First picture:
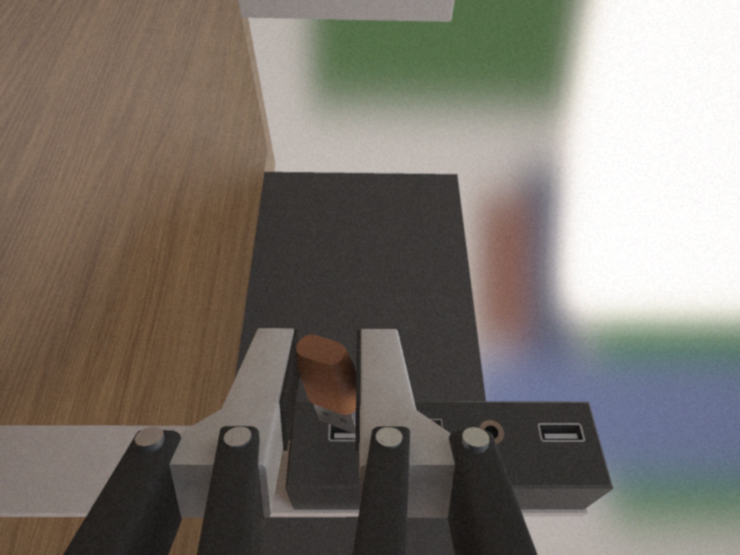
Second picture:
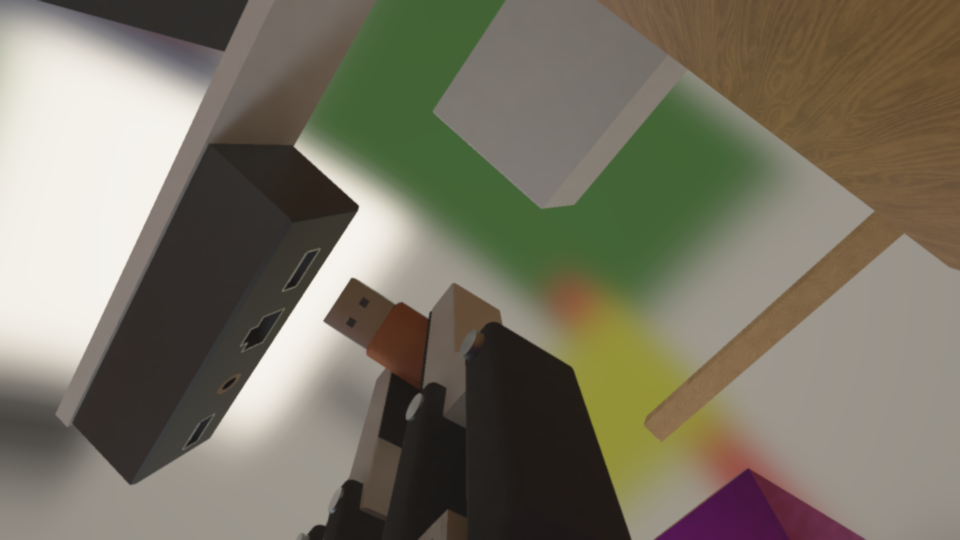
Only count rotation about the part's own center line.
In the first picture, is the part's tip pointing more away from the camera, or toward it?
away
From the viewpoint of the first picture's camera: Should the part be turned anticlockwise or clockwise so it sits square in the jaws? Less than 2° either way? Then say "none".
anticlockwise
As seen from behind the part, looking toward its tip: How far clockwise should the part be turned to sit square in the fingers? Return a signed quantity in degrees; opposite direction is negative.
-25
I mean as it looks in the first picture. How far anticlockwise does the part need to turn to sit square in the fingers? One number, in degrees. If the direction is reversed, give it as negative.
25
